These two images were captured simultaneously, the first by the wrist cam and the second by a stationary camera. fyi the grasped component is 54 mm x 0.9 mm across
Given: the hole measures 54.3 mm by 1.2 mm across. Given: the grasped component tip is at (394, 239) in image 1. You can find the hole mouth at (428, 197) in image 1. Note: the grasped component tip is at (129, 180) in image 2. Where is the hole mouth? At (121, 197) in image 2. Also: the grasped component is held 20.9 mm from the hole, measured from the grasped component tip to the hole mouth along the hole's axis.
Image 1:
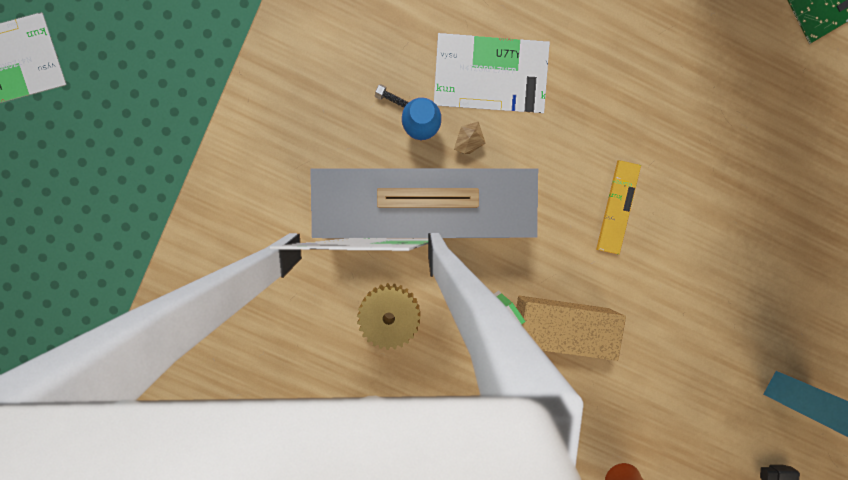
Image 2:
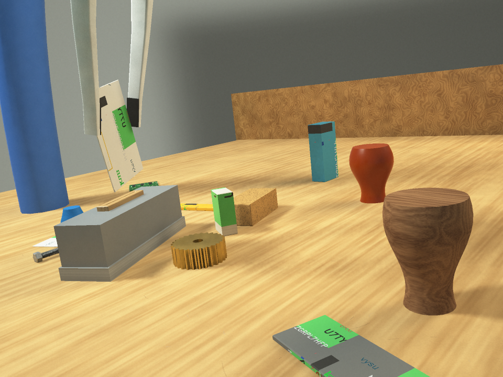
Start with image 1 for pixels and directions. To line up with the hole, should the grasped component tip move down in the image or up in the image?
up
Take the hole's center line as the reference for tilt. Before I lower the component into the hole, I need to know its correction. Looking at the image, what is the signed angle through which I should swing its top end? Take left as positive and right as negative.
-11°
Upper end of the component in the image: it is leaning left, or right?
left
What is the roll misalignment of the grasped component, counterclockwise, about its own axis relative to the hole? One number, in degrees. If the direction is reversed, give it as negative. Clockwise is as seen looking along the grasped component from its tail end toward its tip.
0
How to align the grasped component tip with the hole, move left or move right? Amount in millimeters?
21 mm right
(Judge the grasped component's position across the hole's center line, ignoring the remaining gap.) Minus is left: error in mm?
-21 mm
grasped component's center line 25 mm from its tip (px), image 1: (382, 240)
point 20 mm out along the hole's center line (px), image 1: (429, 196)
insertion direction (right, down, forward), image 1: [-0.03, -0.06, 1.00]
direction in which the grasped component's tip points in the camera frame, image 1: [0.17, -0.04, 0.98]
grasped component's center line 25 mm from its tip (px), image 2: (121, 154)
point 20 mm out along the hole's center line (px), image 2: (117, 177)
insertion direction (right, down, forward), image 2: [0.11, 0.97, 0.20]
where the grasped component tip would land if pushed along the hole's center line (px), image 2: (133, 202)
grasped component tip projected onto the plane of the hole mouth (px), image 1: (396, 237)
